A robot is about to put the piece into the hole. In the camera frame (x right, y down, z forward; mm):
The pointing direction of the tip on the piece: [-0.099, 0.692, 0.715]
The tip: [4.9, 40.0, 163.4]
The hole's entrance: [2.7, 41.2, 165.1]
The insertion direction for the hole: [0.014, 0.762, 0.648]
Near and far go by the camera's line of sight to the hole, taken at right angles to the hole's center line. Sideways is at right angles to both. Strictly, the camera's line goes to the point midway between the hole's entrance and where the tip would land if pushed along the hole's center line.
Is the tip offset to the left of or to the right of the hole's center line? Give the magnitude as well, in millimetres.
2 mm right

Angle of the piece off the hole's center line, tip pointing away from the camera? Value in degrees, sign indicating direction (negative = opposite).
5

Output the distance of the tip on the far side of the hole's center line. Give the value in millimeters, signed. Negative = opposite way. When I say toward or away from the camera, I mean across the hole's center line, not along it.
0

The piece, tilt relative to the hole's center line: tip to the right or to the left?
left
